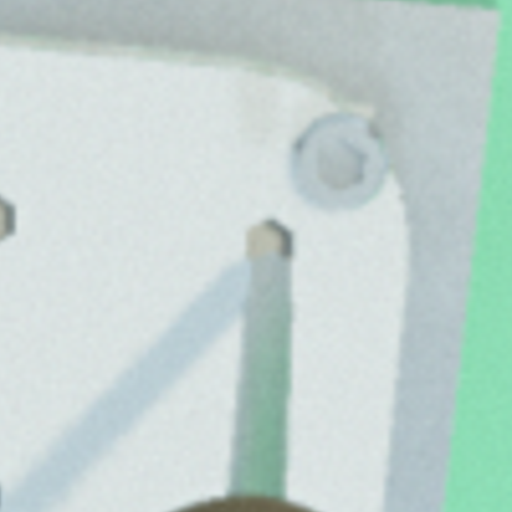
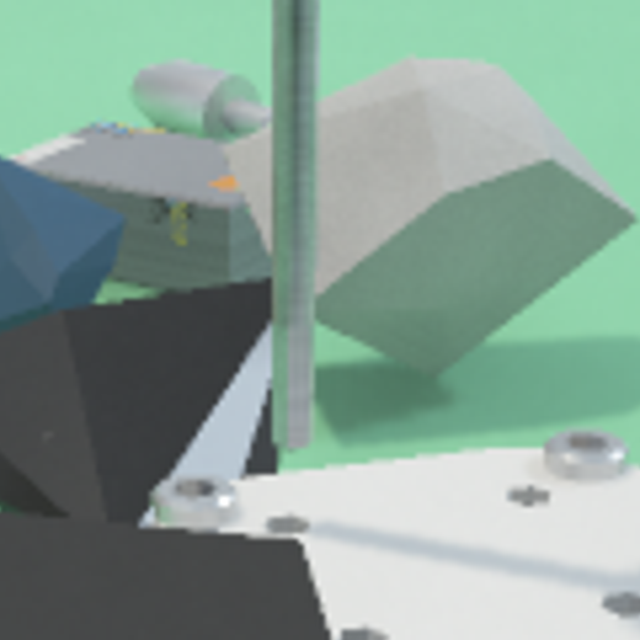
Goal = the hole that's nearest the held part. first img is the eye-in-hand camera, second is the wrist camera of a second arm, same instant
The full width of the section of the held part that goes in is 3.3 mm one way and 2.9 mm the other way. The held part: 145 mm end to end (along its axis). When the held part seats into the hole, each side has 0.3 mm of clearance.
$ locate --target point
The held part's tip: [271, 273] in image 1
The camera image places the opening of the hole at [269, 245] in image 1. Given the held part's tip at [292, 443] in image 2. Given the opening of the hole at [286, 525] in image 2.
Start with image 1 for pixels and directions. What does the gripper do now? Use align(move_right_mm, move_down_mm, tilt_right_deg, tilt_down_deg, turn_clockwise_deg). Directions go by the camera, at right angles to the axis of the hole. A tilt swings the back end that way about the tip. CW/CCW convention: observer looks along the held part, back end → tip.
align(-0.2, -0.5, 0, 0, 0)
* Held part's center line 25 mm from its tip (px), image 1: [265, 363]
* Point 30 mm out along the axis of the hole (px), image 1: [262, 347]
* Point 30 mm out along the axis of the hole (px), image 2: [289, 150]
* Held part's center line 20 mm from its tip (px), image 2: [294, 190]
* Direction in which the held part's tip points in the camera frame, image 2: [0.02, 0.85, 0.53]
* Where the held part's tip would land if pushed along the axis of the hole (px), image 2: [291, 523]
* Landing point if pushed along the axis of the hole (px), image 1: [272, 251]

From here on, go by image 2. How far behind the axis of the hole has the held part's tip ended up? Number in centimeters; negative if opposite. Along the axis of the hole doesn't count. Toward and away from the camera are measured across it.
0.0
